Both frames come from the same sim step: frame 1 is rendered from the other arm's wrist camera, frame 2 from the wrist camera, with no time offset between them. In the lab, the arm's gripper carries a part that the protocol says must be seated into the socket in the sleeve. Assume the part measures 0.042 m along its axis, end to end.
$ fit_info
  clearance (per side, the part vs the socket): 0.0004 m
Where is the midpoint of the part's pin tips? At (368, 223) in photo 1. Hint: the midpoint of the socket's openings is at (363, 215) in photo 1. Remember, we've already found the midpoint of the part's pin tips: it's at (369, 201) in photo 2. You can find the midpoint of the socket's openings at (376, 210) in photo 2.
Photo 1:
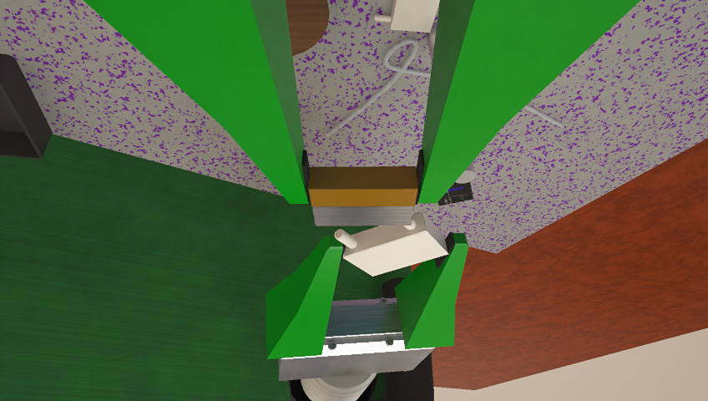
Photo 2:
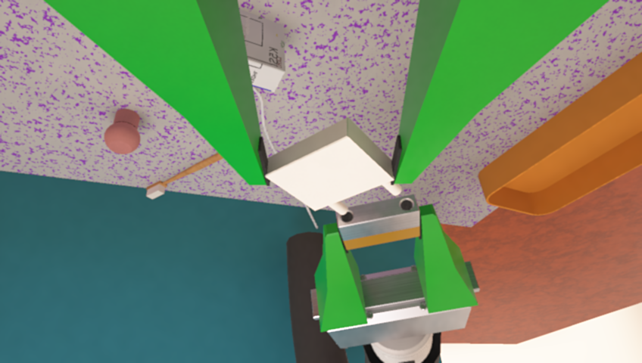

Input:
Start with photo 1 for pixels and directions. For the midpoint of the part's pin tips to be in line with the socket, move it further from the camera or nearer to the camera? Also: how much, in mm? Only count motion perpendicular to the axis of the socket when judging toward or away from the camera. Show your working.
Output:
Photo 1: leading end at (368, 223), socket at (363, 215)
Photo 2: leading end at (369, 201), socket at (376, 210)
Let g be the gap along the axis, d the offset away from photo 1's camera, and s the offset to the right in photo 1
s ≈ 1.9 mm
In photo 1 it looks 3.2 mm out along the axis: 0.5 g - 0.86 d + 0.01 s = 3.2
In photo 2 it looks 4.1 mm out along the axis: 0.49 g + 0.87 d - 0.03 s = 4.1
Solving: g = 7.4 mm, d = 0.6 mm
Final answer: nearer, 0.6 mm

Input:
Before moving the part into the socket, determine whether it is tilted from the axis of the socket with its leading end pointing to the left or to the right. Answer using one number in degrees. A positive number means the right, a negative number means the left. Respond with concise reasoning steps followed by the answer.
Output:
Leading end at (368, 223)
30 mm back along its center line: (397, 248)
If it were straight, that would be at (367, 257)
The difference has a component of 30.1 px to the right
At about 2.32 px/mm, that's 30.1 / 2.32 = 13.0 mm
Its back end leans asin(13.0 / 30) = 26° that way, so its leading end points to the left
Final answer: -26

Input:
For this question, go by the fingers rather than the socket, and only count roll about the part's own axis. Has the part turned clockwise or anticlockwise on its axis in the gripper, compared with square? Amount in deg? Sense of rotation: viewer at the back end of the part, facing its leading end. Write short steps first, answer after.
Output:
Across its leading end, its midline runs from (333, 235) to (404, 211)
Square in the fingers, that would run from (333, 234) to (404, 212)
So it's rolled about 1° clockwise
Final answer: clockwise, 1 deg

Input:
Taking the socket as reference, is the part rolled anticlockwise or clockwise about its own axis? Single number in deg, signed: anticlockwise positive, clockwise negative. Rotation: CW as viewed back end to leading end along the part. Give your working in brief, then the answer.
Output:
Across its leading end, its midline runs from (333, 235) to (404, 211)
Matched to the socket, that would run from (333, 231) to (405, 215)
So it's rolled about 7° clockwise
Final answer: -7

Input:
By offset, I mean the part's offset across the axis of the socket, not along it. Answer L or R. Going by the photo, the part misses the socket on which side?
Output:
R

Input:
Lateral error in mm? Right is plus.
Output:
1.9 mm

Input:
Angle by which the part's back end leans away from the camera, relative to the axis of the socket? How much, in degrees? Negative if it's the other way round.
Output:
6

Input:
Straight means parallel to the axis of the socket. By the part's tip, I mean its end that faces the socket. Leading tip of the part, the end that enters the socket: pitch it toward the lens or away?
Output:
Away
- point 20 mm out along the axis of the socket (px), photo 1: (363, 240)
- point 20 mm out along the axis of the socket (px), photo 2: (371, 185)
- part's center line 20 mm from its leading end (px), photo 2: (341, 178)
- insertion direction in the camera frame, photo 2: [0.20, 0.53, 0.82]
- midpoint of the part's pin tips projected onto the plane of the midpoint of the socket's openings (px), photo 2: (371, 209)
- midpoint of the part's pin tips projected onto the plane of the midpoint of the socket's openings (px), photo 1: (368, 213)
